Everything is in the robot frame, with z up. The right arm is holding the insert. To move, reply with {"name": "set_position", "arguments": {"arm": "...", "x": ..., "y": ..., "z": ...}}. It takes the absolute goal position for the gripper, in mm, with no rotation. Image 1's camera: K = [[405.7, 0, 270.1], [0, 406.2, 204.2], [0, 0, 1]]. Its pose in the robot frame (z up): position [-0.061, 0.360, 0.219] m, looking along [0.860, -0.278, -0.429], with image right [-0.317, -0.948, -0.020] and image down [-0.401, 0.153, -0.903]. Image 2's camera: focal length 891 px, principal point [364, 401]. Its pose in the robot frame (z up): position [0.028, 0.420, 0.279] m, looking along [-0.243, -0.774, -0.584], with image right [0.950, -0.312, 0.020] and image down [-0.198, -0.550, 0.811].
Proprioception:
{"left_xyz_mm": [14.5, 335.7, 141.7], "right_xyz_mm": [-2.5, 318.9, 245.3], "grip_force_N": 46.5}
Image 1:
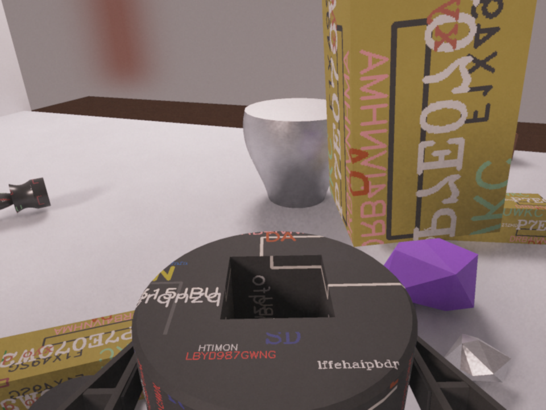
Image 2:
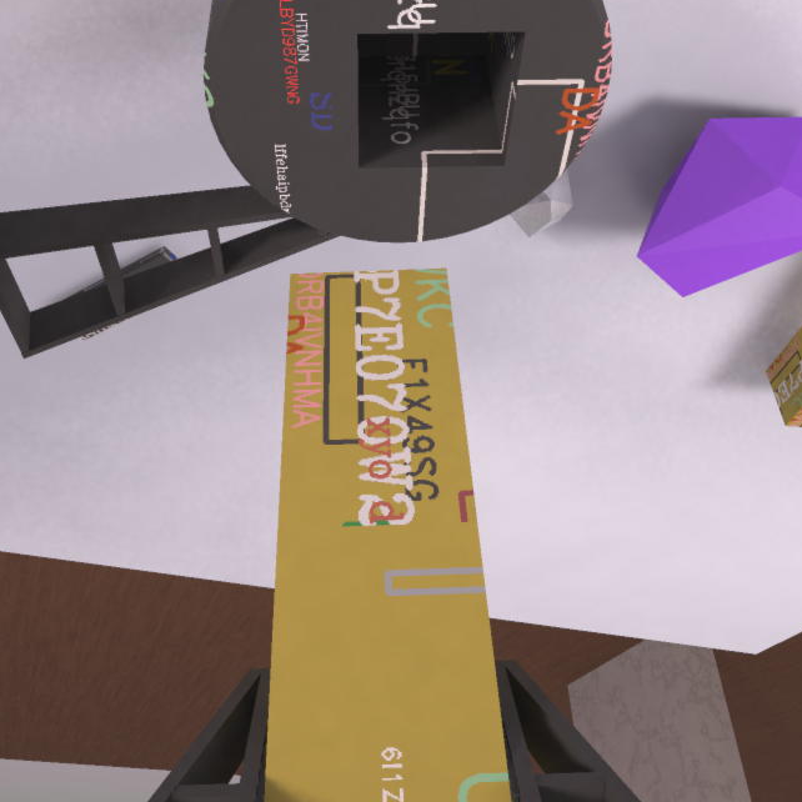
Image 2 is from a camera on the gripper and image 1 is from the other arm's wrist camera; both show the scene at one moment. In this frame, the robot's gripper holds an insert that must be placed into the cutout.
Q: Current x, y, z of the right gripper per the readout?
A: [-2.5, 318.9, 245.3]
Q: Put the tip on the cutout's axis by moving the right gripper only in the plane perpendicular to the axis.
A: {"name": "set_position", "arguments": {"arm": "right", "x": 15.1, "y": 338.2, "z": 245.3}}
